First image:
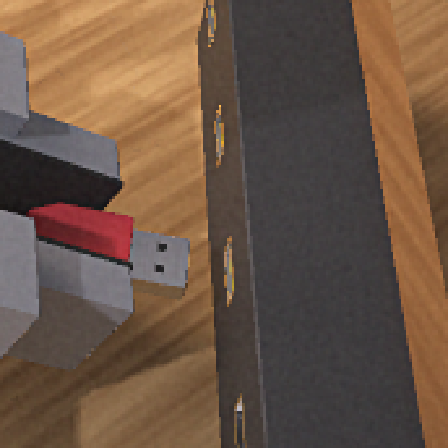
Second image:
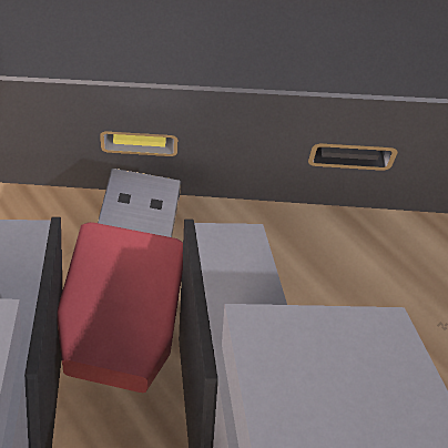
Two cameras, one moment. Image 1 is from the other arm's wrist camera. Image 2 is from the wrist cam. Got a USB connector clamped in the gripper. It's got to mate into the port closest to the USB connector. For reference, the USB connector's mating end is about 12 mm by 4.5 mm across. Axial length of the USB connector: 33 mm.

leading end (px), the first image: [186, 269]
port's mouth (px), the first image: [229, 271]
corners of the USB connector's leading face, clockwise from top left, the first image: [191, 239], [186, 287], [181, 300], [185, 252]
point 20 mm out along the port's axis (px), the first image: [130, 265]
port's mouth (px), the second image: [138, 143]
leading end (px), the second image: [145, 181]
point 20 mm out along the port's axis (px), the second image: [129, 244]
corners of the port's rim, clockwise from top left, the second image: [103, 133], [174, 137], [173, 154], [105, 149]
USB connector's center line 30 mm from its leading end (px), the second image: [109, 354]
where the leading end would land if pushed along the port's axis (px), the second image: [149, 137]
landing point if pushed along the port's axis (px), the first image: [231, 272]
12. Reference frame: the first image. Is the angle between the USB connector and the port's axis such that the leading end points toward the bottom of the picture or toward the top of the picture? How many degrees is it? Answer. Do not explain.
down, 7°
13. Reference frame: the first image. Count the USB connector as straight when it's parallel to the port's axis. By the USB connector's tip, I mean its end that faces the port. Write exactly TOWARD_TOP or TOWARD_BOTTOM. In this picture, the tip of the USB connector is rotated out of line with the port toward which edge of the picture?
TOWARD_BOTTOM
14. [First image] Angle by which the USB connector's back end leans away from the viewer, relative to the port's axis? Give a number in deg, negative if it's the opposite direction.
1
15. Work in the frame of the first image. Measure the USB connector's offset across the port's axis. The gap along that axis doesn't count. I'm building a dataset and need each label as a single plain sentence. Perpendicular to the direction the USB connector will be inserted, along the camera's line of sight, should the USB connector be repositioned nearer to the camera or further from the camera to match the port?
It should be repositioned further from the camera.
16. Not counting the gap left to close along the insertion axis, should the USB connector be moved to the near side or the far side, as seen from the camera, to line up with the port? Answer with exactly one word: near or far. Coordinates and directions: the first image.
far
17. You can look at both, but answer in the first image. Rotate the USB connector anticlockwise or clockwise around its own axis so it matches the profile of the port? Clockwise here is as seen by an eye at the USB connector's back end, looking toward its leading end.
anticlockwise
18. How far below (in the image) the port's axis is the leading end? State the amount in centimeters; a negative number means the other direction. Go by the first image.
0.01
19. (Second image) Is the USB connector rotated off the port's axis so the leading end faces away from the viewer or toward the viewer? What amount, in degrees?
away, 3°
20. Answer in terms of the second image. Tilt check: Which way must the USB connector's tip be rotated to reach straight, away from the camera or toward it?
The tip must be rotated 3° toward the camera.
